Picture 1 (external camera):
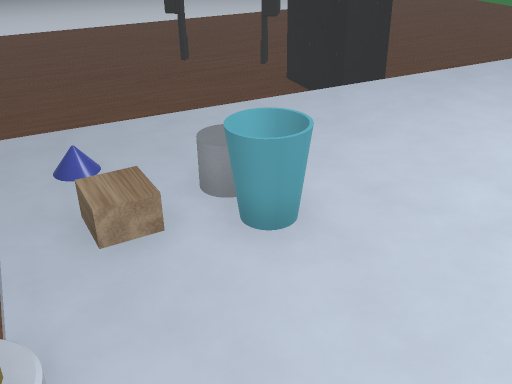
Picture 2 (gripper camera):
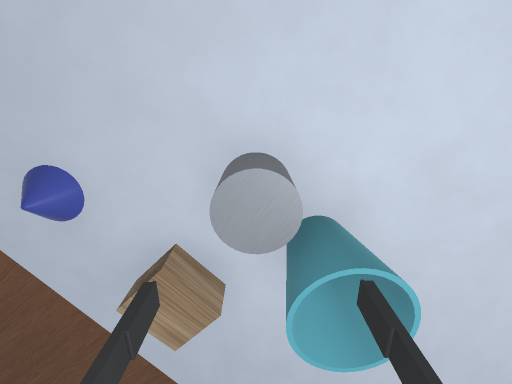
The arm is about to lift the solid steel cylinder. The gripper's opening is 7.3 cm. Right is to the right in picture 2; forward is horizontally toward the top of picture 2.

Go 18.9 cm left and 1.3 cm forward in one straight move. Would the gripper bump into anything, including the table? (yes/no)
no
